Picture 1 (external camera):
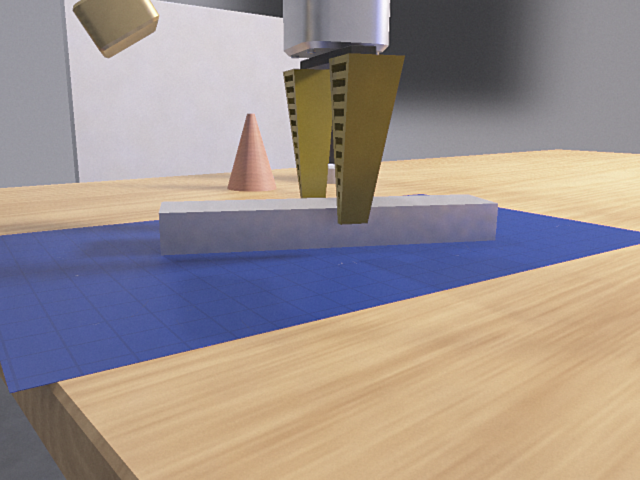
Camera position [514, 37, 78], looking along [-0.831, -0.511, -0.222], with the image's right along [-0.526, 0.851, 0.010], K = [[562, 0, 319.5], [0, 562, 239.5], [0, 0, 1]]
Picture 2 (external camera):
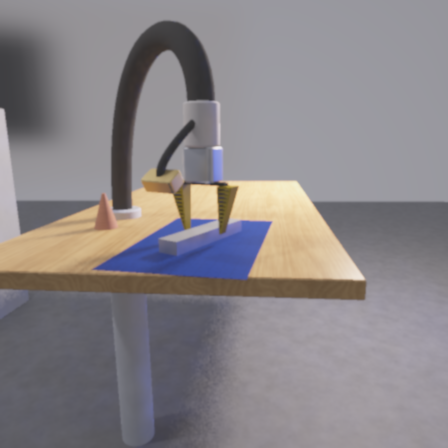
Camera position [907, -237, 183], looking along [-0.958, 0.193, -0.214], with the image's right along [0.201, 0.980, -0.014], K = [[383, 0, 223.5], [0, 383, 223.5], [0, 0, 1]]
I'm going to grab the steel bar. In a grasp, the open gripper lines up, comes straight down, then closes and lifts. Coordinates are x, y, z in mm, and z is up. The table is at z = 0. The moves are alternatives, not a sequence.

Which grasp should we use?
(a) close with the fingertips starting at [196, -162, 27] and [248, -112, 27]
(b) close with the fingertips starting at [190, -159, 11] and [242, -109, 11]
(b)
